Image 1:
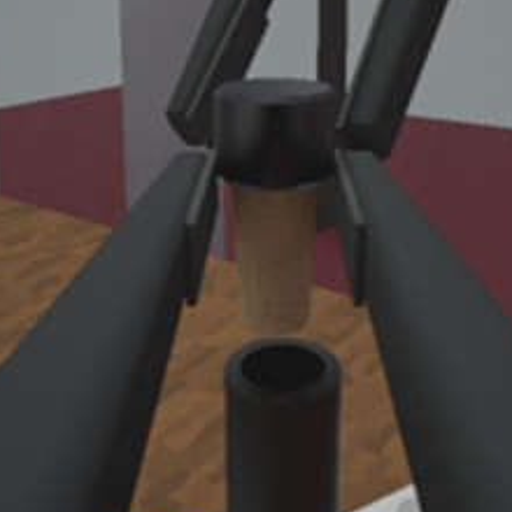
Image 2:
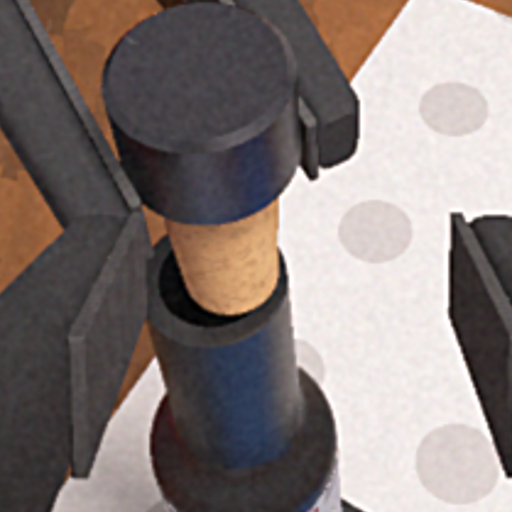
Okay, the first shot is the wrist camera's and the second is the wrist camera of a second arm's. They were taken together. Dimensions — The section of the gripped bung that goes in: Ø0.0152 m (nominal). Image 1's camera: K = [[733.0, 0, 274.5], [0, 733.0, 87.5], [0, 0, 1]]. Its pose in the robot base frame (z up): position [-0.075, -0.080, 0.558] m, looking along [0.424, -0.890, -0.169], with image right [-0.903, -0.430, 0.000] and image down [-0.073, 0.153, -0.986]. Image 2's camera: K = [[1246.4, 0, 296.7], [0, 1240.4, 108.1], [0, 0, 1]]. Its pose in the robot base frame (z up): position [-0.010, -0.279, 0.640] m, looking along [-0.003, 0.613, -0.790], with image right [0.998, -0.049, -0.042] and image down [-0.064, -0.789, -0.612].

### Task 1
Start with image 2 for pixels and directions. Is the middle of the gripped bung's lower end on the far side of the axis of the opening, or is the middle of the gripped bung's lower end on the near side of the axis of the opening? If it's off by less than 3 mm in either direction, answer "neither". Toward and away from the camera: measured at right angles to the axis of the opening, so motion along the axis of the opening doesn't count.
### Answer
near side
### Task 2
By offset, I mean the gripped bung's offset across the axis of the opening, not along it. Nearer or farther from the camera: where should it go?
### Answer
farther
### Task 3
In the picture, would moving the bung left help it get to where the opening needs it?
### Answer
Yes
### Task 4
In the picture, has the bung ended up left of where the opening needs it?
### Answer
No
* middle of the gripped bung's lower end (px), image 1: x=274, y=319
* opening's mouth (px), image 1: x=282, y=366
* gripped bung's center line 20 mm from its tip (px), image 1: x=274, y=215
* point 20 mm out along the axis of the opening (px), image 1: x=283, y=261
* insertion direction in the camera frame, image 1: [0.00, 0.99, 0.17]
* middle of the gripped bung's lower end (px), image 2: x=231, y=272
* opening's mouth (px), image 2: x=212, y=278
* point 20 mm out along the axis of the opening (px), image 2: x=197, y=200
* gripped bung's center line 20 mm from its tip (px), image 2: x=218, y=190
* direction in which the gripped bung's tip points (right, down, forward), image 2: [0.04, 0.61, 0.79]
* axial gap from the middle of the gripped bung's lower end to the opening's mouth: 6.8 mm
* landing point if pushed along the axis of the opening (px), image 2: x=235, y=297
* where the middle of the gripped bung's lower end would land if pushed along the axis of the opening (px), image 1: x=274, y=353
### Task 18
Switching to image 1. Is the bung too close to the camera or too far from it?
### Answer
Too far
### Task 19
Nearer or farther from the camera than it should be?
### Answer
farther
